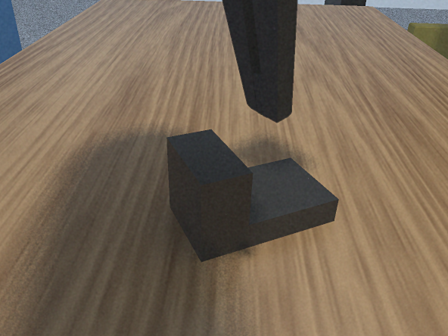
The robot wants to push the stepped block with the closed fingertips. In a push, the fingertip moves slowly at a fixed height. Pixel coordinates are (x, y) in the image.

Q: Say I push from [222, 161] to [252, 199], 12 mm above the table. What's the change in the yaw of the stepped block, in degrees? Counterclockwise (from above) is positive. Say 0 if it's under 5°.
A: -26
